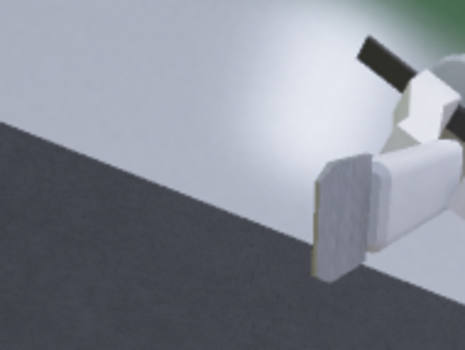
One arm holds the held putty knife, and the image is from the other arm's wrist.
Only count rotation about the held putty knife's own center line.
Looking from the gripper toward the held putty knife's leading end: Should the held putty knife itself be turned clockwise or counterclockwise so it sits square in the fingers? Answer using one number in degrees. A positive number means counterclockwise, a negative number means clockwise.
+28
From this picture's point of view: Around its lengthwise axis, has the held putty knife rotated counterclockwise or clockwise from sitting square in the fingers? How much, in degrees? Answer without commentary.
28° counterclockwise
